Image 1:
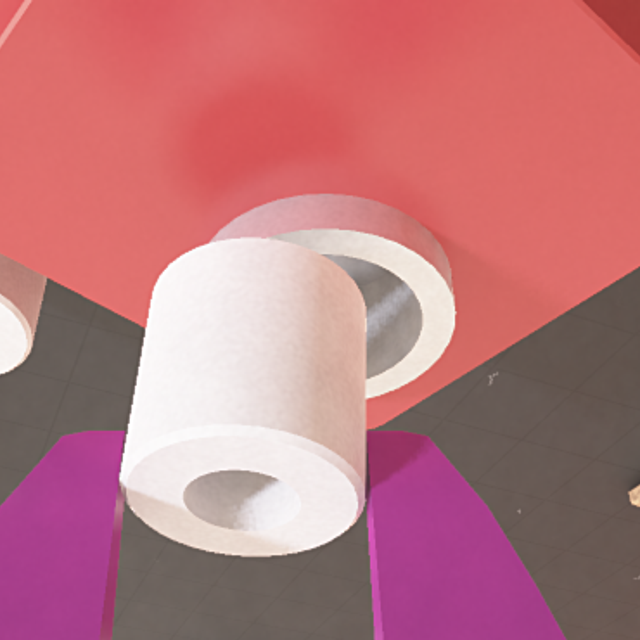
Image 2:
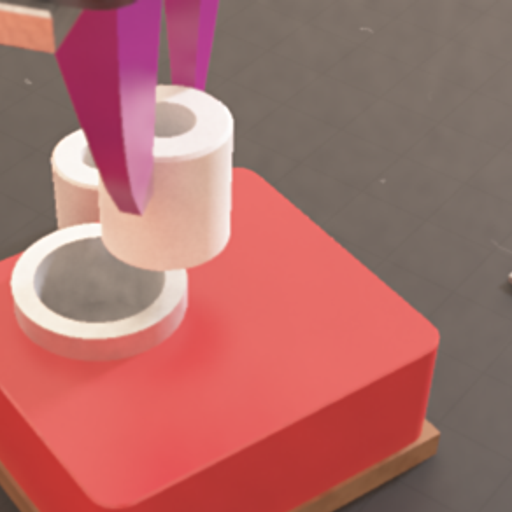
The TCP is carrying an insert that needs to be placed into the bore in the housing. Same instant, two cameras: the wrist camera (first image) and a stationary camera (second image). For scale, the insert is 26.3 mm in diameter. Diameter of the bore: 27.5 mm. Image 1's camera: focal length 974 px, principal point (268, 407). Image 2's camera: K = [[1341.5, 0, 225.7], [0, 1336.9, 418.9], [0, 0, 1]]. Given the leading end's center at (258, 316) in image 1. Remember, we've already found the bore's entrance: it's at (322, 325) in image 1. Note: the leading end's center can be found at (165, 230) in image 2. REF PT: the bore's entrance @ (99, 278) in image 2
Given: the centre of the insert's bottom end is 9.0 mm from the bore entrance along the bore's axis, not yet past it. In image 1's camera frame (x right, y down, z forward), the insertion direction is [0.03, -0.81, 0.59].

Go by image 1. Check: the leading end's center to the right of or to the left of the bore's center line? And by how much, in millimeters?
left, 8.3 mm
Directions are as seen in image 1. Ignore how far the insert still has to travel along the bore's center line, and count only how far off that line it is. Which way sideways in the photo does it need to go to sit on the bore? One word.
right
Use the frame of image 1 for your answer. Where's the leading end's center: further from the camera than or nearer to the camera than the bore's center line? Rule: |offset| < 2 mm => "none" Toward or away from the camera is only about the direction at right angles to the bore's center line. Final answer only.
nearer
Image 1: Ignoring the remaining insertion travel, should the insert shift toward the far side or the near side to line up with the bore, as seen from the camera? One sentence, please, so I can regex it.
It should shift toward the far side.
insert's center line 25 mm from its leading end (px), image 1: (242, 490)
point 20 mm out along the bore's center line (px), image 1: (323, 446)
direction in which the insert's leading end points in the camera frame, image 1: [0.06, -0.81, 0.59]
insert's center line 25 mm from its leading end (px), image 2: (164, 125)
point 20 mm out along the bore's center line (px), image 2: (93, 201)
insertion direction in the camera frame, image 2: [-0.02, 0.68, 0.73]
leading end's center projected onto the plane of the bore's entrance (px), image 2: (166, 263)
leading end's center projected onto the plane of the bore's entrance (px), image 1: (261, 263)
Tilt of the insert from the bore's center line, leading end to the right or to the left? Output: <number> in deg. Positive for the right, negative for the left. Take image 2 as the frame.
-1
